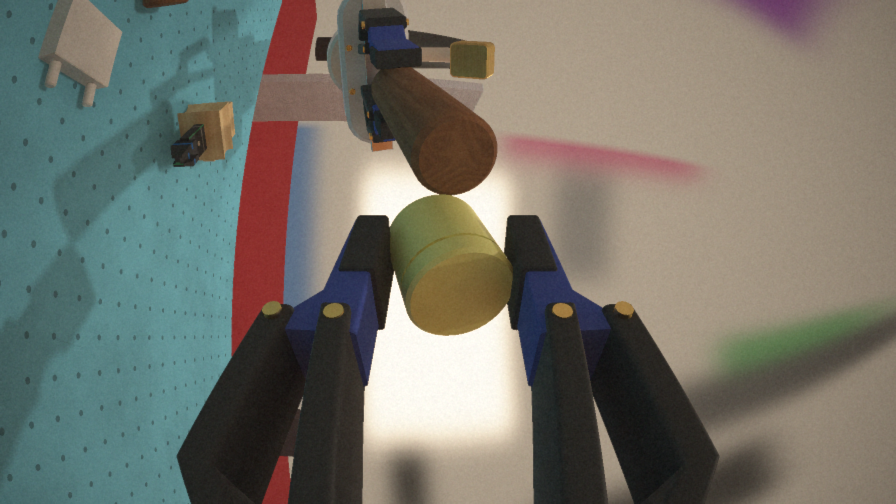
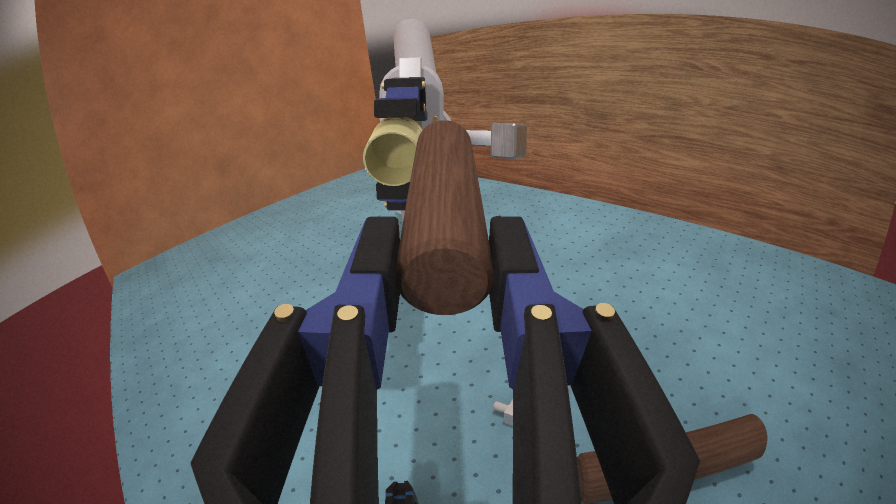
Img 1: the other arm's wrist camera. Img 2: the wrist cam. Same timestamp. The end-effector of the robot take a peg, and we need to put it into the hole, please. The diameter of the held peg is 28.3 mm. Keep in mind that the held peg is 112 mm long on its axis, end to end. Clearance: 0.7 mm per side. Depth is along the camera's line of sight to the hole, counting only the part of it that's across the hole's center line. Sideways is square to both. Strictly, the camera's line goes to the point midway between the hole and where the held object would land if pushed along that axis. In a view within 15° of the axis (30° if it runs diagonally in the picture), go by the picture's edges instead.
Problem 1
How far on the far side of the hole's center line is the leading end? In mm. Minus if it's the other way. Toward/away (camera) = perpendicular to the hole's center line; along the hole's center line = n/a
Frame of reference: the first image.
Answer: -20.8

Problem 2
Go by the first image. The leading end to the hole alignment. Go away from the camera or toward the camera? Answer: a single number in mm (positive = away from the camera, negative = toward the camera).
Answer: 20.8

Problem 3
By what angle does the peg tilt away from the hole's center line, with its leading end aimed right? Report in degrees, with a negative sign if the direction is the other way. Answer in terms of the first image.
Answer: 0
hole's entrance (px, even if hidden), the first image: (433, 236)
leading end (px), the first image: (457, 157)
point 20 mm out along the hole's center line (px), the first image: (420, 208)
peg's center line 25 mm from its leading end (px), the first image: (436, 132)
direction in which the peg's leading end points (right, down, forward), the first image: [0.28, 0.56, -0.78]
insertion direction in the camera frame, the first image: [0.28, 0.56, -0.78]
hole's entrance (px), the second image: (392, 159)
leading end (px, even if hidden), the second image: (444, 144)
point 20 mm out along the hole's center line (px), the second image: (387, 174)
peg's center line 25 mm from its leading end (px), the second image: (444, 163)
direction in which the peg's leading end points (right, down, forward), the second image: [-0.01, -0.58, 0.82]
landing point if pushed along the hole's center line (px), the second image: (444, 144)
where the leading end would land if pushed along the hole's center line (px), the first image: (457, 157)

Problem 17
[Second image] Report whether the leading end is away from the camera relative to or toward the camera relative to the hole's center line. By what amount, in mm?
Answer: 12.9 mm toward

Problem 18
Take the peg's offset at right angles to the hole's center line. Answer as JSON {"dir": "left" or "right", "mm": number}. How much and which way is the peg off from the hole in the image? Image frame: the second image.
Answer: {"dir": "right", "mm": 25.8}

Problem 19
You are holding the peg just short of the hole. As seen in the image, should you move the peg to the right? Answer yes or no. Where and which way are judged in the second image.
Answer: No
